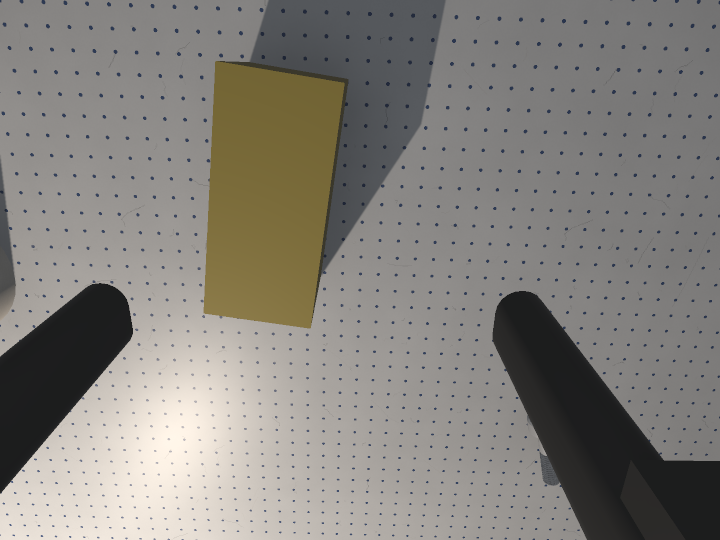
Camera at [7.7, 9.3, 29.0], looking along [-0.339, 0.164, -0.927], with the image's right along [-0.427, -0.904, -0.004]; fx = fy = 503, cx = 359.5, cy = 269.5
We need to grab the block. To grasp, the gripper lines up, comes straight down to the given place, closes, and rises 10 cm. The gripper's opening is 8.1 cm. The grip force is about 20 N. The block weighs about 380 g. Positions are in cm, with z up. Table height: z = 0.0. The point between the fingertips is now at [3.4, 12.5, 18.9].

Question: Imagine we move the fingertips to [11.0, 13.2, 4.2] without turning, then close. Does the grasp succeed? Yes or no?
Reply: No

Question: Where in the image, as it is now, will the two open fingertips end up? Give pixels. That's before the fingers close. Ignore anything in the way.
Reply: [161, 33] and [342, 36]
